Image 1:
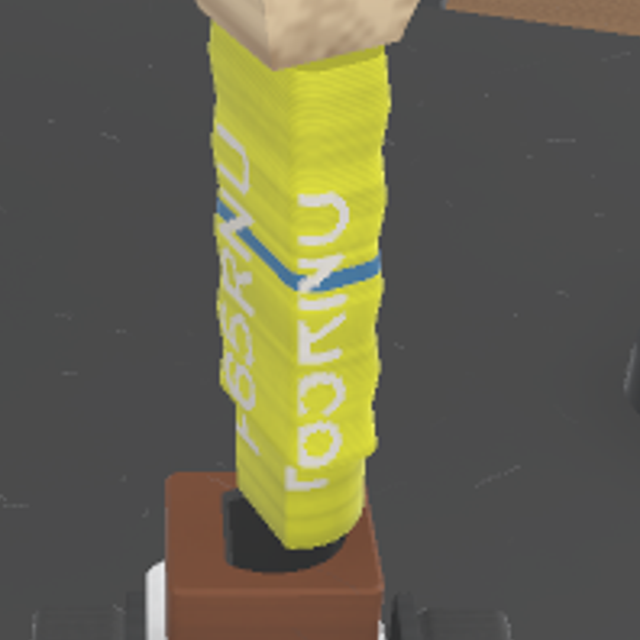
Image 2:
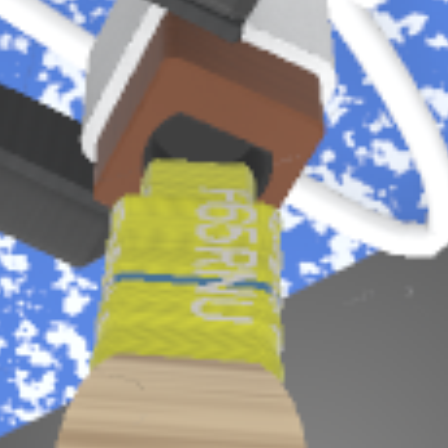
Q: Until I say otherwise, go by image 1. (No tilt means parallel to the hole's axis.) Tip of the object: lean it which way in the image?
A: Left
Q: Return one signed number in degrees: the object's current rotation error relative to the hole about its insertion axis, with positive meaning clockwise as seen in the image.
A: -23.0
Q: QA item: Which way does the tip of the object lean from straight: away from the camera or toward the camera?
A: The tip leans 3.7° away from the camera.
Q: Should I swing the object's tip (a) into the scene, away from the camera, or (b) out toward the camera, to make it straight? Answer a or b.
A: b
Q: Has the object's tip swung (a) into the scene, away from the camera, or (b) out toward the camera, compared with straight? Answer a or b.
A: a
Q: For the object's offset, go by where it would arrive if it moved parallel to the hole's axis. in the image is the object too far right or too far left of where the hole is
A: too far right
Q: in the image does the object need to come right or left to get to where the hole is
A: left
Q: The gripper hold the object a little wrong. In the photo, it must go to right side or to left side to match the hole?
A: Left side
